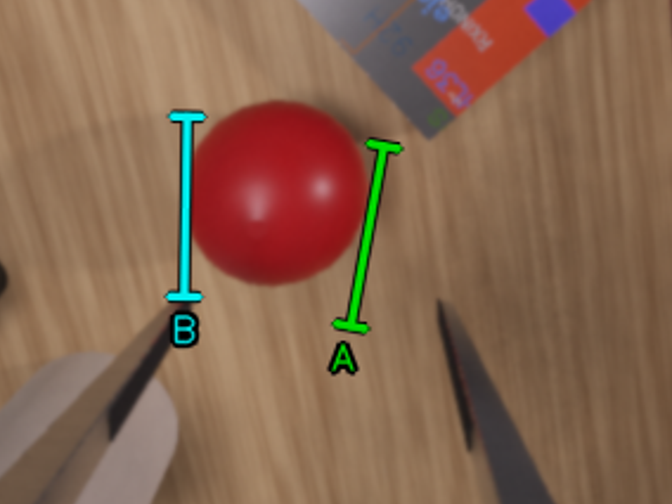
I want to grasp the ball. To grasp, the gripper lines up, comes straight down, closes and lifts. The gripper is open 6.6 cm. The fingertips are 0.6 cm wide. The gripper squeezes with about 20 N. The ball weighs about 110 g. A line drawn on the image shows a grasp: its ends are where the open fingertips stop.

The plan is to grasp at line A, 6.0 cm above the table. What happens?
The fingers miss it, and close on air.
